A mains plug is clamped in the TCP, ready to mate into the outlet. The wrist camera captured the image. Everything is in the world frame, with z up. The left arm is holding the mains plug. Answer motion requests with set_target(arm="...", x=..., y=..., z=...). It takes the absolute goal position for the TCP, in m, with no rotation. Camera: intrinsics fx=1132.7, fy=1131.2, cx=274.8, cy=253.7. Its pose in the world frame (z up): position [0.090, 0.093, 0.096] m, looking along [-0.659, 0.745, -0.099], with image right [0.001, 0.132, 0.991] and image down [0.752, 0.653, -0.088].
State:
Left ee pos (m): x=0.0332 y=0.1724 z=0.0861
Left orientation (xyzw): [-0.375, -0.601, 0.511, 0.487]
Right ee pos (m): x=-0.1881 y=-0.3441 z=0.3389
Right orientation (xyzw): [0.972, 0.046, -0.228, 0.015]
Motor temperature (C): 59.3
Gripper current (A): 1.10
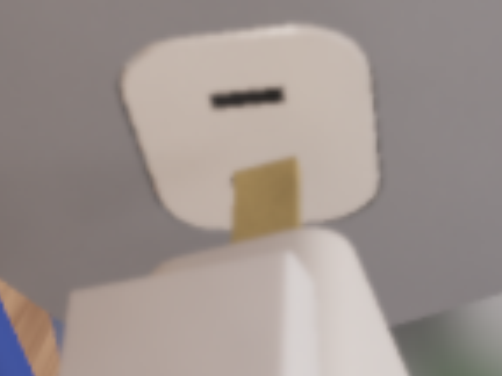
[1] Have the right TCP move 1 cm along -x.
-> set_target(arm="right", x=-0.1981, y=-0.3441, z=0.3389)
